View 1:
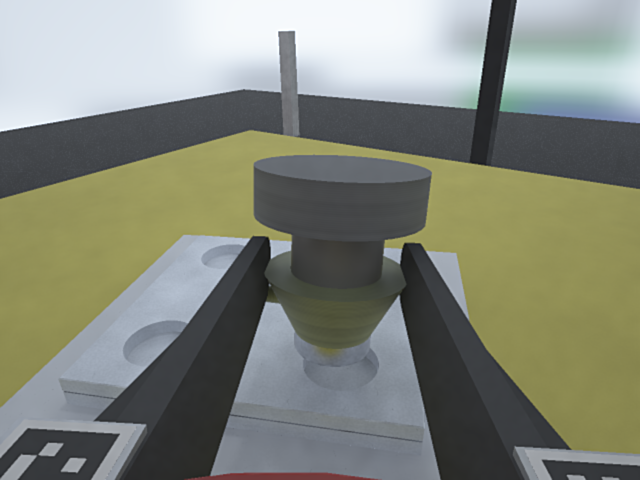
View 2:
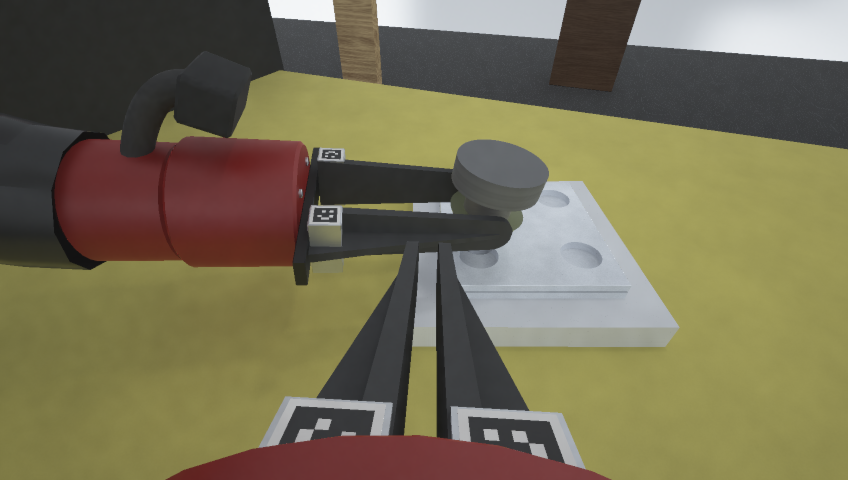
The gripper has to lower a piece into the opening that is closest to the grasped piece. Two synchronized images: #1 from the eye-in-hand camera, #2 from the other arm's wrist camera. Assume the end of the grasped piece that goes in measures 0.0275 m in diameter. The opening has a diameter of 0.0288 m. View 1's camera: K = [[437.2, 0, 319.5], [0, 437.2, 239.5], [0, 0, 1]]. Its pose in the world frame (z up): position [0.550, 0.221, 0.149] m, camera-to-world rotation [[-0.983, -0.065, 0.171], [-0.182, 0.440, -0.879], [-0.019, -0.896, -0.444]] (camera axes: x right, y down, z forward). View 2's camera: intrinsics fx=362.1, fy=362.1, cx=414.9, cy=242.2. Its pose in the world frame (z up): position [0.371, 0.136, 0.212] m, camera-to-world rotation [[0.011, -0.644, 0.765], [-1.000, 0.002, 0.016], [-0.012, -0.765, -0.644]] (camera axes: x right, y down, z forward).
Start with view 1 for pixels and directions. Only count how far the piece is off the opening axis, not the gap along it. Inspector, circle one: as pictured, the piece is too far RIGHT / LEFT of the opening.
Left
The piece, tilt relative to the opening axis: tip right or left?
left
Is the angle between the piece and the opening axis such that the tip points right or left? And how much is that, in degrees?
left, 3°
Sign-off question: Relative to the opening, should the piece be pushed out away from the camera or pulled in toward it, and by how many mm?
Out away from the camera, 2.5 mm
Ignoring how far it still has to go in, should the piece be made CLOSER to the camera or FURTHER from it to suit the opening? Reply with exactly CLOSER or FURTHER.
FURTHER
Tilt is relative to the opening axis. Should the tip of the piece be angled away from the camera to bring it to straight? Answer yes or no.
yes
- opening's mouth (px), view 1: (340, 362)
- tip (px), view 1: (331, 345)
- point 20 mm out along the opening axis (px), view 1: (340, 319)
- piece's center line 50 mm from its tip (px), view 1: (339, 212)
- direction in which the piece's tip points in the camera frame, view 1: [-0.04, 0.95, 0.31]
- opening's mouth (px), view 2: (478, 254)
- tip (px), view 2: (475, 241)
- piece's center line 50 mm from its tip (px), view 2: (495, 183)
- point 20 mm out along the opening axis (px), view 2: (481, 233)
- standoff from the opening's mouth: 10.0 mm
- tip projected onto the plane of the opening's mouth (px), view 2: (474, 252)
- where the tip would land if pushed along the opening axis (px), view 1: (331, 366)
